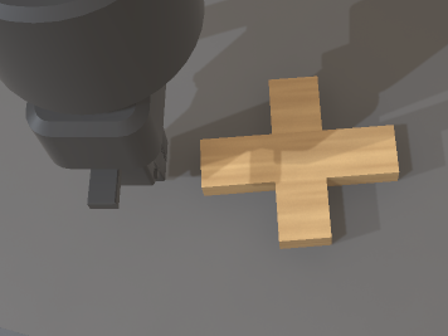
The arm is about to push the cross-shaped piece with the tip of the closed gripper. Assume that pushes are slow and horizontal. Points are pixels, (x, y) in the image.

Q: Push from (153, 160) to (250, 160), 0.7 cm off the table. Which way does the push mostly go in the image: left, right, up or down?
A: right

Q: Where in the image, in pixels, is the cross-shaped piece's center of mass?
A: (299, 160)

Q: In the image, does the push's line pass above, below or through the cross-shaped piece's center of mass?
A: Through it

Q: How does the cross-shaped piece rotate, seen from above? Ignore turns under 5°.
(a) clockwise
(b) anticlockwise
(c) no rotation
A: c
